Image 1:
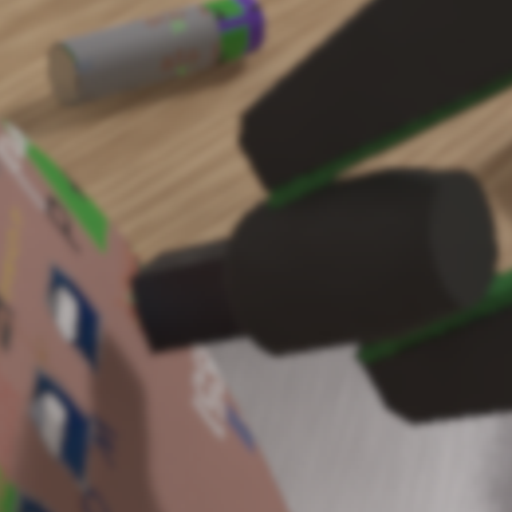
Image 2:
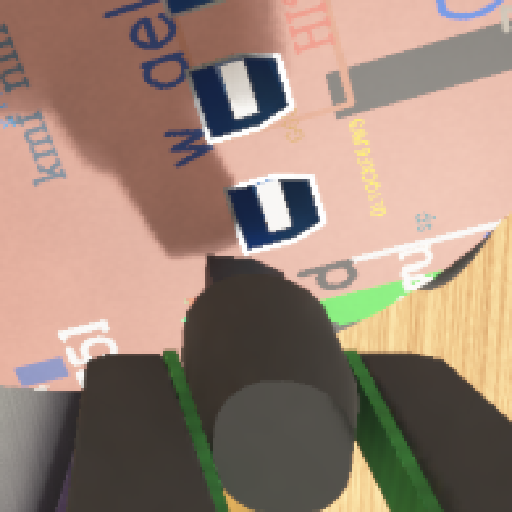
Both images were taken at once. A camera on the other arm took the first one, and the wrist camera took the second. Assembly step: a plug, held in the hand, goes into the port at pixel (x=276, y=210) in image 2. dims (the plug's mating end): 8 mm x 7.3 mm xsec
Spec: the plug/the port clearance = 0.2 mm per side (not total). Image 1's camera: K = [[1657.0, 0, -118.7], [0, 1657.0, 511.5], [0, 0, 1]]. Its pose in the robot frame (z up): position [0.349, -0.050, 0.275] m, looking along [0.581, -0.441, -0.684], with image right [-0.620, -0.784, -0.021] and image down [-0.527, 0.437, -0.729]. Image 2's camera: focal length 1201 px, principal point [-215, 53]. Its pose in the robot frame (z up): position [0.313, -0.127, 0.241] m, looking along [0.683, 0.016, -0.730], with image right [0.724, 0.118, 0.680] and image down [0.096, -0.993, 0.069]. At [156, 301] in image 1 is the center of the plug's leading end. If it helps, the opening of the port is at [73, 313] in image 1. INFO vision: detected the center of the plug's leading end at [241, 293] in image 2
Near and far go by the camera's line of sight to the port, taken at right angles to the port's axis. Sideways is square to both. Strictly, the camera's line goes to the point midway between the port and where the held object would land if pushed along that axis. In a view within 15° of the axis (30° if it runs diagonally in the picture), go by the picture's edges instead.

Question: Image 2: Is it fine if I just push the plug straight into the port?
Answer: No. Tilt the plug's back end 21° further from the camera, pivoting on its leading end. Twist it 20° anticlockwise, as seen from its back end. Move the plug 0.6 cm to the right and 0.5 cm nearer to the camera. Then guide it straight in.
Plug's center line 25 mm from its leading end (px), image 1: [410, 248]
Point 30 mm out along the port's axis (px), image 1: [392, 151]
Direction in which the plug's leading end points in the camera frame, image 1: [-0.69, 0.08, 0.72]
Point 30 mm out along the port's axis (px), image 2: [375, 450]
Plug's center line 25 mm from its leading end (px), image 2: [274, 419]
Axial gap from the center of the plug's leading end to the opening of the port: 0.5 cm
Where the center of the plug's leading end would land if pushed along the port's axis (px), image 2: [231, 262]
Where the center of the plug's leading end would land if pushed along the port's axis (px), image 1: [112, 323]
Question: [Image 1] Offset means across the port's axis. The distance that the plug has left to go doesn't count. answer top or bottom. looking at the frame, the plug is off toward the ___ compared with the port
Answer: bottom
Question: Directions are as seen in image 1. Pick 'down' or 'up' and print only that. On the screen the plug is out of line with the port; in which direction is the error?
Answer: down
